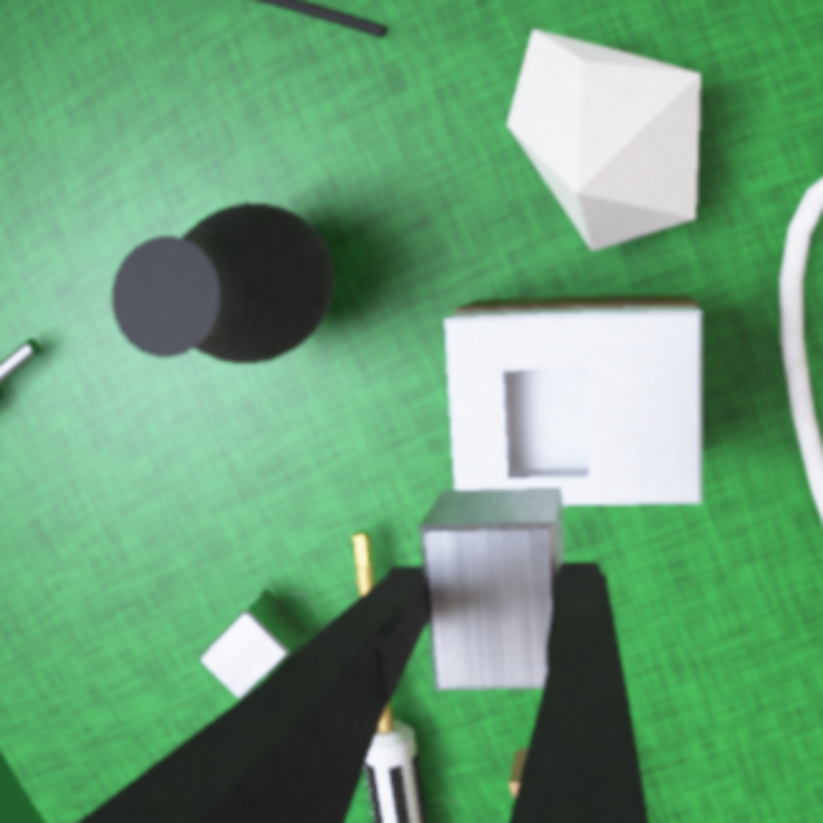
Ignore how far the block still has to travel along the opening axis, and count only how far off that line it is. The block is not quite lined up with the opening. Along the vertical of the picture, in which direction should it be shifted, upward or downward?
Upward
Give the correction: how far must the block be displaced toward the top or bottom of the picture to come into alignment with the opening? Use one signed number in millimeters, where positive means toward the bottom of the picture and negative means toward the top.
-9 mm
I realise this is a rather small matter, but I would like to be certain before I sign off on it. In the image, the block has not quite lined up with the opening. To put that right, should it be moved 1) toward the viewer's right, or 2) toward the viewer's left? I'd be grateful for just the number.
1
